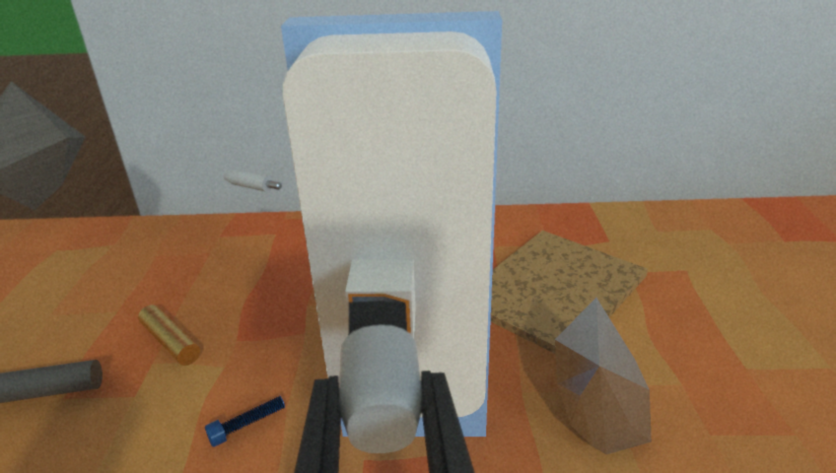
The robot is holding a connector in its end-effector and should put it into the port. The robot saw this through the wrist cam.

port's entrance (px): (380, 316)
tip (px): (377, 320)
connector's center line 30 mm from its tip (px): (381, 421)
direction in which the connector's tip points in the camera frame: [-0.08, -0.58, 0.81]
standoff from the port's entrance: 11 mm
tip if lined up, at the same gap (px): (376, 344)
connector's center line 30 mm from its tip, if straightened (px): (365, 415)
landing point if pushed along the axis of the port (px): (381, 293)
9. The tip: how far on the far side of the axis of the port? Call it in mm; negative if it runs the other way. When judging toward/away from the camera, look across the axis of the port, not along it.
-8
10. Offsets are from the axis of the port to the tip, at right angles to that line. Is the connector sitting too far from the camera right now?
No
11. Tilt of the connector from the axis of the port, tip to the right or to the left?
left
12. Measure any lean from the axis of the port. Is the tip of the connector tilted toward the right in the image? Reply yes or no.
no
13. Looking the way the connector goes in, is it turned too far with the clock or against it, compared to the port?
With it
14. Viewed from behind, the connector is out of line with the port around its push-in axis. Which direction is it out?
Clockwise
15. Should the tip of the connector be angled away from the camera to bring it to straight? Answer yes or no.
yes
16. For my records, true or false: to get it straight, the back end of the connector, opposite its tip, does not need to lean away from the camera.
True
